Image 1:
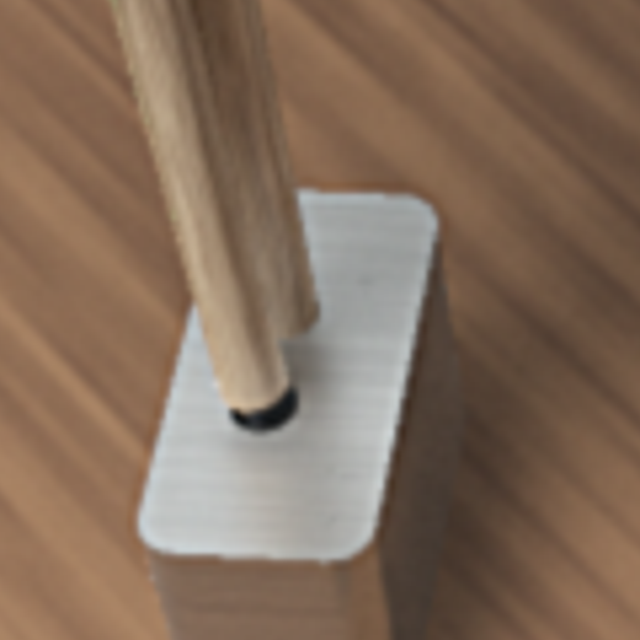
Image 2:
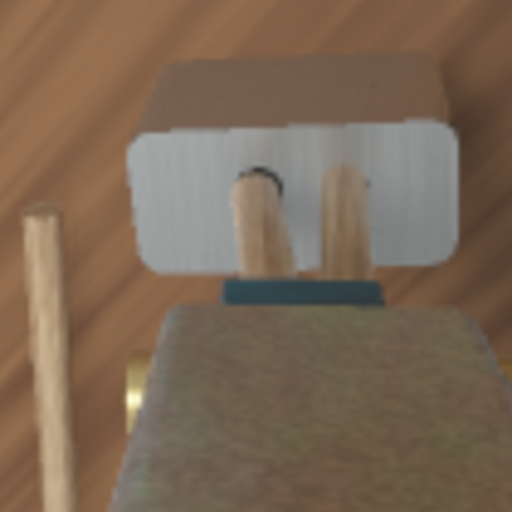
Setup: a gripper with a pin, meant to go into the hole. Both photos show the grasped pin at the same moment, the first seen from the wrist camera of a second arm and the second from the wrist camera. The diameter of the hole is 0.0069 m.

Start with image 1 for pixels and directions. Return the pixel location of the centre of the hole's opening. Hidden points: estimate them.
x=264, y=405
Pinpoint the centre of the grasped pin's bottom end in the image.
x=253, y=387
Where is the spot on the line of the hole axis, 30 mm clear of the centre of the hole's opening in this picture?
x=215, y=181
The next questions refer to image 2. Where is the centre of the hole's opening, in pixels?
x=259, y=190
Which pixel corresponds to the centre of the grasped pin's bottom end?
x=255, y=196
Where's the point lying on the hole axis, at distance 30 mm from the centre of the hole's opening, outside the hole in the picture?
x=245, y=300
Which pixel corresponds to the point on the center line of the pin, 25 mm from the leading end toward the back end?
x=269, y=270
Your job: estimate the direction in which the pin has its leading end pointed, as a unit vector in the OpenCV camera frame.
[-0.09, -0.36, 0.93]
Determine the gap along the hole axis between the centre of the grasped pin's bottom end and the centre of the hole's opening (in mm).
3 mm
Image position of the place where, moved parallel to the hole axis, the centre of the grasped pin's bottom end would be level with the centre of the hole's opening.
x=256, y=186
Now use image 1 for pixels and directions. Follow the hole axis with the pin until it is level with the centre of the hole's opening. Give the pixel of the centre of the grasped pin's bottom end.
x=258, y=407
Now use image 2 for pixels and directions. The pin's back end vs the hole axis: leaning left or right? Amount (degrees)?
Right, 6°
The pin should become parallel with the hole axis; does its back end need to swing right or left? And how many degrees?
Left, 6°
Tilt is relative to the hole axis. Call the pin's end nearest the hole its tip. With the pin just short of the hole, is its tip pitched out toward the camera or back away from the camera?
Back away from the camera
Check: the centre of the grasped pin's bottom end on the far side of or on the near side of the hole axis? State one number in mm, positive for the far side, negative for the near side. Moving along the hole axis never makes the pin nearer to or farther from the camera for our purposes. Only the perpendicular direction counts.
0
